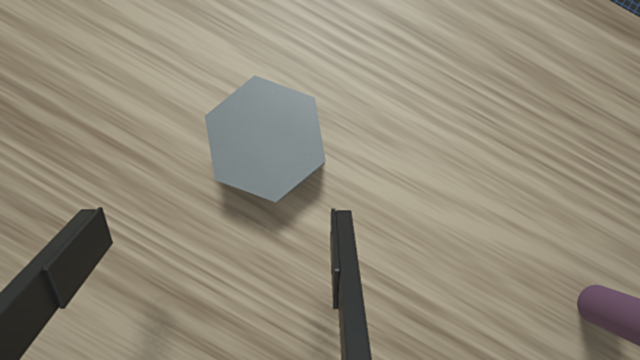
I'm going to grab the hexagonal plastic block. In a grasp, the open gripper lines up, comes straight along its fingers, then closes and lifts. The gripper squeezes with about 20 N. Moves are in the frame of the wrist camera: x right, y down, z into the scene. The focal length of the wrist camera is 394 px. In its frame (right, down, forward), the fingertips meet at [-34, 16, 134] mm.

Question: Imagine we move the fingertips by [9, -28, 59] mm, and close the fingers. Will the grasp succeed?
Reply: Yes

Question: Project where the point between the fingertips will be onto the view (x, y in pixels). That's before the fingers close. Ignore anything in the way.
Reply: [267, 154]

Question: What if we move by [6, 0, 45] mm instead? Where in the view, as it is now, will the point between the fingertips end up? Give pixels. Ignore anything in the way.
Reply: [257, 214]

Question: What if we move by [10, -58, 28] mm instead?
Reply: [260, 76]

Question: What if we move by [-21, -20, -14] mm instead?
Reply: [137, 164]

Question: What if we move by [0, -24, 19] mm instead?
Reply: [232, 157]

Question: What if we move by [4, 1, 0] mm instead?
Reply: [231, 229]

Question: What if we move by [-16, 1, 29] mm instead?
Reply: [199, 218]

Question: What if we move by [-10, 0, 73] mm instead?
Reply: [236, 209]
